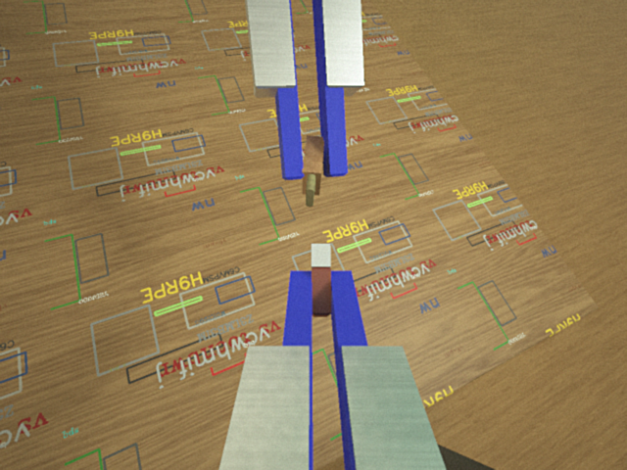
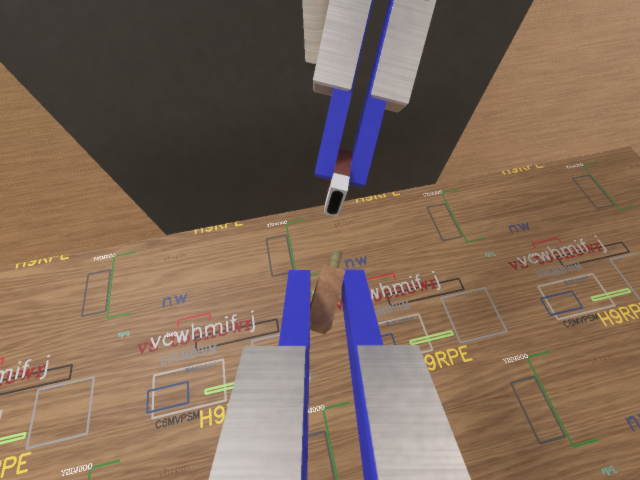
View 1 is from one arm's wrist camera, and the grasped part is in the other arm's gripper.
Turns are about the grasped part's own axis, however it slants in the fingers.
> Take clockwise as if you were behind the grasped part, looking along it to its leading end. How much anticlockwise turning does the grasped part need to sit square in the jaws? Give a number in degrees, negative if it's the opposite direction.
+6

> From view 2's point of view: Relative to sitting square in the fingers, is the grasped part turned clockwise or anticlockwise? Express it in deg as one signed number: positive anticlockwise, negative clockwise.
-6

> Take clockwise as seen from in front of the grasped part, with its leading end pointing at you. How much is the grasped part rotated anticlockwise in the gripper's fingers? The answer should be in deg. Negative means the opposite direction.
+6

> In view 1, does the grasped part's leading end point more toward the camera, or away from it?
toward
